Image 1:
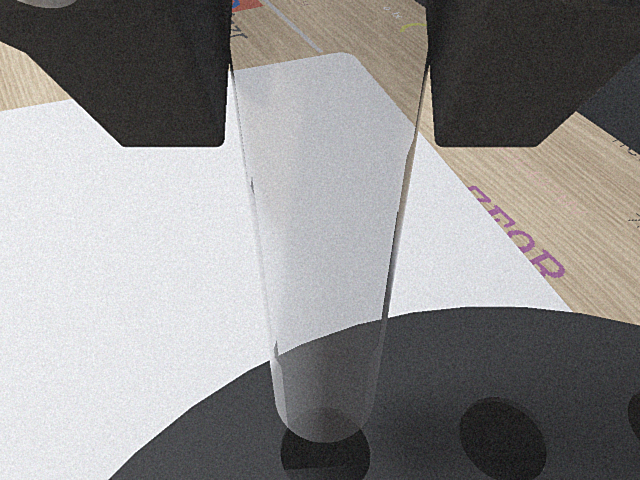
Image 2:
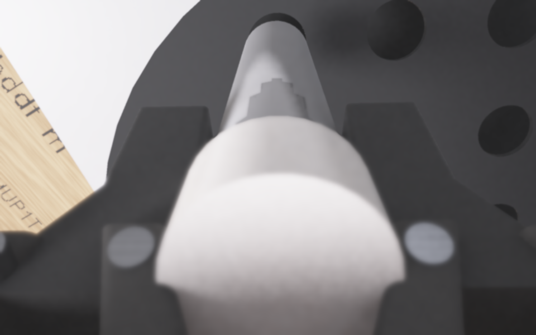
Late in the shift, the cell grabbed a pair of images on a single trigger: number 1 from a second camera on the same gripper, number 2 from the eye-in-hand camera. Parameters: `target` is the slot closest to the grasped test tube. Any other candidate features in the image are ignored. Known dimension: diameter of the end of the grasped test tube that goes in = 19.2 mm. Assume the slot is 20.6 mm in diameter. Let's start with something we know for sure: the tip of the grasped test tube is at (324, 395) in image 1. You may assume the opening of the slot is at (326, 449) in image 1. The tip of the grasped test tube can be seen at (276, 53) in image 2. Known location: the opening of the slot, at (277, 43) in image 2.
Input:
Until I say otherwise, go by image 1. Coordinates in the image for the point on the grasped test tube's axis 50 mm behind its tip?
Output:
(326, 221)
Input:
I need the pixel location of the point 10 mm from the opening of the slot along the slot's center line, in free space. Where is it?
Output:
(327, 430)
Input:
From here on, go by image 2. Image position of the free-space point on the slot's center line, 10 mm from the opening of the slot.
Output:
(278, 48)
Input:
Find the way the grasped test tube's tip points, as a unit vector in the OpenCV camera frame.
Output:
[0.01, -0.43, 0.90]
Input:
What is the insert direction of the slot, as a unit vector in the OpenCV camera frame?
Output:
[-0.02, -0.40, 0.92]
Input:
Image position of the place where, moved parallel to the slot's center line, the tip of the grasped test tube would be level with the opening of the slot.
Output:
(273, 41)
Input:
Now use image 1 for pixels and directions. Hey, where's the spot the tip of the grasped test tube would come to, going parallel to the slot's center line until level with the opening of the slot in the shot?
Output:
(320, 447)
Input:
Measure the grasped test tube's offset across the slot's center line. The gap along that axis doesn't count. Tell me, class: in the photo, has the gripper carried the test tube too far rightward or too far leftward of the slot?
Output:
It has carried it too far leftward.
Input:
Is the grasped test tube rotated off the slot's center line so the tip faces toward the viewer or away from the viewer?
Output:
Away
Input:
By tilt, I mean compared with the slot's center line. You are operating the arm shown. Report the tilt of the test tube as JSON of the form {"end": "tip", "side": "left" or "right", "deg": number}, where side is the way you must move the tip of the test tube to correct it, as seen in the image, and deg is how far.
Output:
{"end": "tip", "side": "left", "deg": 2}
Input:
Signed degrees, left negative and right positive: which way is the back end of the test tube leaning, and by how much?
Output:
-2°
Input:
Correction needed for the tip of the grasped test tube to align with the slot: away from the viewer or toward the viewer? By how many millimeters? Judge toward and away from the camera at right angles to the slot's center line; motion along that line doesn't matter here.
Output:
Toward, 1 mm
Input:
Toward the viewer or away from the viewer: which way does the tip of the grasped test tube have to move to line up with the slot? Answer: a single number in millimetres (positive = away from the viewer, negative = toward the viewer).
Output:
-1
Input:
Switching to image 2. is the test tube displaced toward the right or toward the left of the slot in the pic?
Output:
toward the left
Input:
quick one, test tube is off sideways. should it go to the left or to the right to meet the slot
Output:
to the right
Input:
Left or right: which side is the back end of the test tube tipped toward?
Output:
Left
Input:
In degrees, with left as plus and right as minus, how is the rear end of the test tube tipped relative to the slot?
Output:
+2°
